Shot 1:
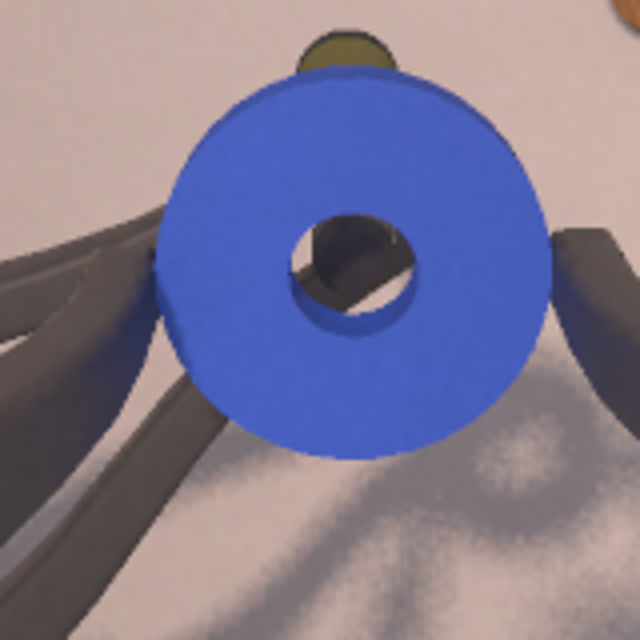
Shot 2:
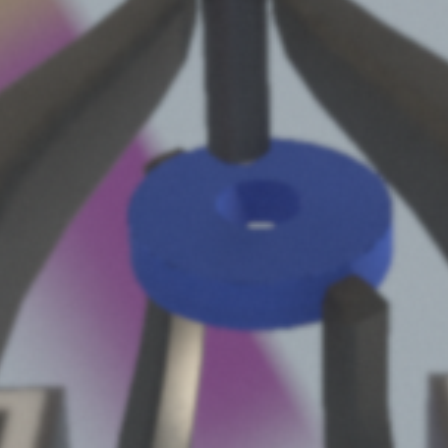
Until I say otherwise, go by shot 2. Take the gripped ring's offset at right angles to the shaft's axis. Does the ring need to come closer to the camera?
Yes.
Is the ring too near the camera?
No
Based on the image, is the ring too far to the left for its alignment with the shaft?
No
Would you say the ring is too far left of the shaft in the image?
No
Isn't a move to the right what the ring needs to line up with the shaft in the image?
No
